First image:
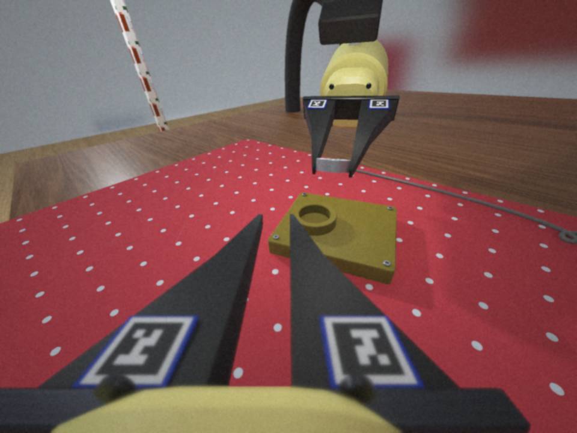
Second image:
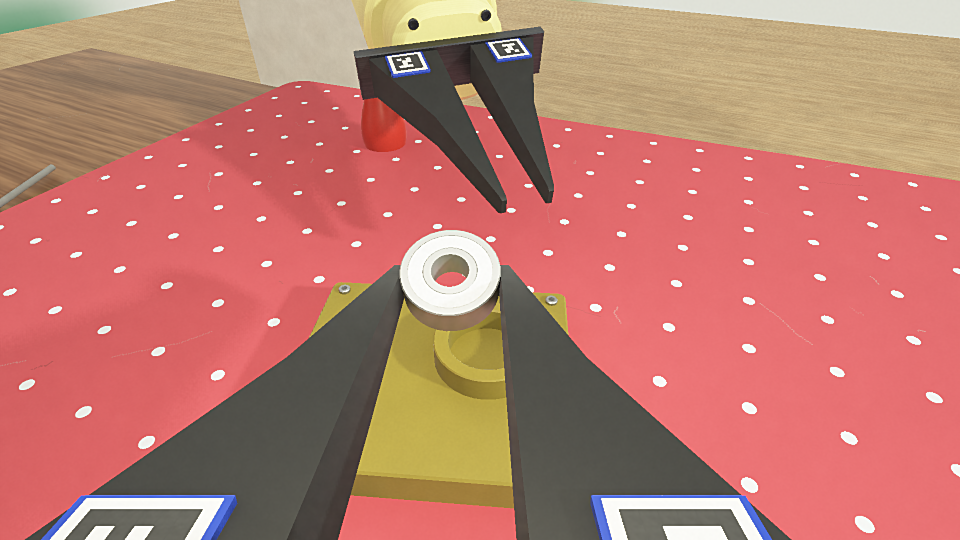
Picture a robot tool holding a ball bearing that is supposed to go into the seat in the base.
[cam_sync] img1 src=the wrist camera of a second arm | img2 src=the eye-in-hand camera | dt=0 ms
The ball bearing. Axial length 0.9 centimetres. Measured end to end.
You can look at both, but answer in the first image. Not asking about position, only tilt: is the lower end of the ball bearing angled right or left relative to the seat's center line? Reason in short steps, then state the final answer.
Lower end at [332, 171]
10 mm back along its center line: [333, 157]
If it were straight, that would be at [333, 158]
The difference has a component of 0.7 px right
At about 1.39 px/mm, that's 0.7 / 1.39 = 0.5 mm
Its upper end leans asin(0.5 / 10) = 3° that way, so its lower end points left
So: left
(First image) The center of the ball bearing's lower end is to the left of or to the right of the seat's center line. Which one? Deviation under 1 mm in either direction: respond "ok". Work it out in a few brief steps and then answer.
Lower end at [332, 171], seat at [314, 213]
Gap along the axis ≈ 31.7 mm
Pushed straight in, it lands at [329, 206]
Its miss has a component of 14.5 px right
Scale that way ≈ 1.24 px/mm
Offset = 14.5 / 1.24 = 11.7 mm
So: right
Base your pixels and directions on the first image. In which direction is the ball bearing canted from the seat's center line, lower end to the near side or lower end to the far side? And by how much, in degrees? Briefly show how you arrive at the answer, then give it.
Lower end at [332, 171]
10 mm back along its center line: [333, 157]
If it were straight, that would be at [333, 158]
The difference has a component of 1.7 px to the far side
At about 0.51 px/mm, that's 1.7 / 0.51 = 3.3 mm
Its upper end leans asin(3.3 / 10) = 19° that way, so its lower end points to the near side
So: near side, 19°
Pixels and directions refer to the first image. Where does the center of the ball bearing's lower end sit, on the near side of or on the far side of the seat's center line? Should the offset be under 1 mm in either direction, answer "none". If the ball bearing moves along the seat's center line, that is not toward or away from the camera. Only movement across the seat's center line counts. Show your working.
The first image: lower end at [332, 171], seat at [314, 213]
The second image: lower end at [451, 287], seat at [487, 337]
Let g be the gap along the axis, d the offset away from the first image's camera, and s the offset to the right in the first image
s ≈ 11.7 mm
In the first image it looks 32.0 mm out along the axis: 0.82 g + 0.57 d - 0.02 s = 32.0
In the second image it looks 12.8 mm out along the axis: 0.69 g - 0.71 d - 0.13 s = 12.8
Solving: g = 31.8 mm, d = 10.8 mm
So: far side
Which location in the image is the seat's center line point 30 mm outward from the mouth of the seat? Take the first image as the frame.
[315, 179]
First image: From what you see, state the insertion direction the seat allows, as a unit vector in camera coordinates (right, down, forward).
[0.05, 0.81, 0.58]
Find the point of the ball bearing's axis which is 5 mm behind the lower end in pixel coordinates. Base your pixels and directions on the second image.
[450, 277]
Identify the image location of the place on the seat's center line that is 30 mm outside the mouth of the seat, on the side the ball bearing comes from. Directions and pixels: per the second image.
[488, 263]
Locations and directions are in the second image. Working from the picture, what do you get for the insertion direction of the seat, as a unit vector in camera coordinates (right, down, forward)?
[0.00, 0.78, 0.62]
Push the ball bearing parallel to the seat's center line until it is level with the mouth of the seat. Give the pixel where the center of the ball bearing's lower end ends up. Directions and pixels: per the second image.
[455, 368]
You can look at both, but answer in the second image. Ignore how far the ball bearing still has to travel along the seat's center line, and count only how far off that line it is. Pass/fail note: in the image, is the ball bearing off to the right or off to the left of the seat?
Off to the left
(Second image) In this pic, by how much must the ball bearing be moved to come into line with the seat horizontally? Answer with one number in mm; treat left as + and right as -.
-10.2 mm
